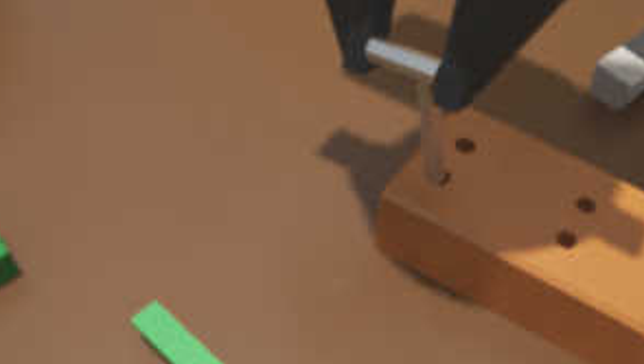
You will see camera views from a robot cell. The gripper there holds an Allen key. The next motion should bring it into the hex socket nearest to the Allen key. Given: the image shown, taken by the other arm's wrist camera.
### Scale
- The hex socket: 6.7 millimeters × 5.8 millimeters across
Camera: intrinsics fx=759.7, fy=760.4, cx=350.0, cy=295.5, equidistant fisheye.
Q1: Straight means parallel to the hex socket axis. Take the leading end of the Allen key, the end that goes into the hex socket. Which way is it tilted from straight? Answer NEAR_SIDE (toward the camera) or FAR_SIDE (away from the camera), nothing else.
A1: FAR_SIDE
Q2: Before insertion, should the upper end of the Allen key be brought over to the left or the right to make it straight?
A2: right
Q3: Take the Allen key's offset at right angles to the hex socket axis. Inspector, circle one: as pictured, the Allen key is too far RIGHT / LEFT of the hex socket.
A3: Left
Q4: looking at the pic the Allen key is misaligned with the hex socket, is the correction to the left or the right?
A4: to the right
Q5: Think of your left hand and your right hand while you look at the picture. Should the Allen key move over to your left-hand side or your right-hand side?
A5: It should move over to the right-hand side.
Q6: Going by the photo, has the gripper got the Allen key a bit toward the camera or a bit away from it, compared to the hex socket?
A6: A bit toward the camera, 4 mm.
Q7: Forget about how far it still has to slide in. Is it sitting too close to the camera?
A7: Yes
